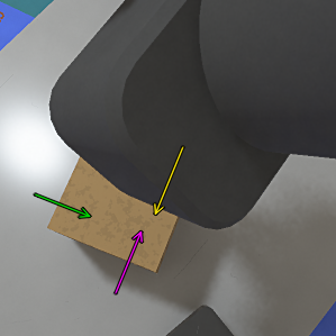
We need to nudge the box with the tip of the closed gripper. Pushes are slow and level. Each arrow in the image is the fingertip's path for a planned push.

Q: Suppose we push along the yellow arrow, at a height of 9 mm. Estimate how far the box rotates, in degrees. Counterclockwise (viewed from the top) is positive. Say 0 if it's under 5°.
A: -38
